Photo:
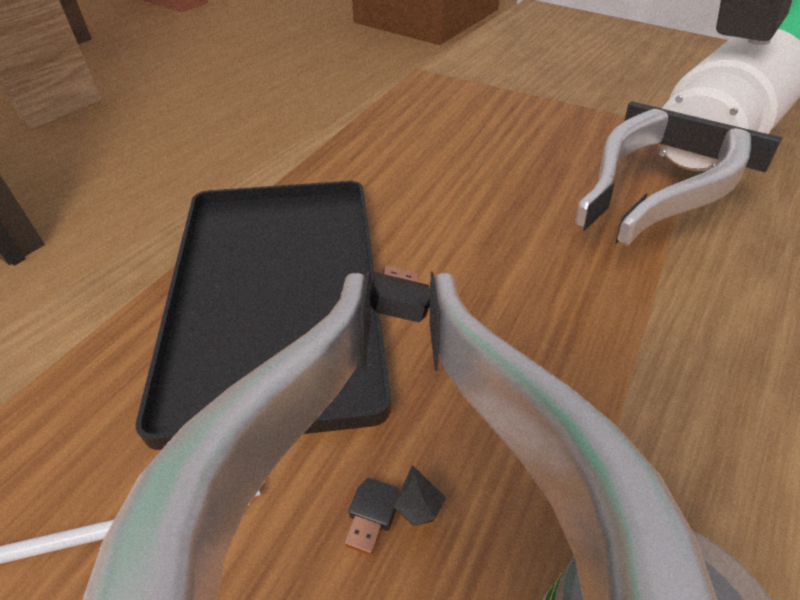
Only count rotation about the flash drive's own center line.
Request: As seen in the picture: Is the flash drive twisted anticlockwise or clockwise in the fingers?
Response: clockwise
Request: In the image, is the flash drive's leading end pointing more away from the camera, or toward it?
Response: away
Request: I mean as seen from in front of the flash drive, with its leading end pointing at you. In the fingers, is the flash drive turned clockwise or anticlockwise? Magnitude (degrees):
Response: 14° anticlockwise
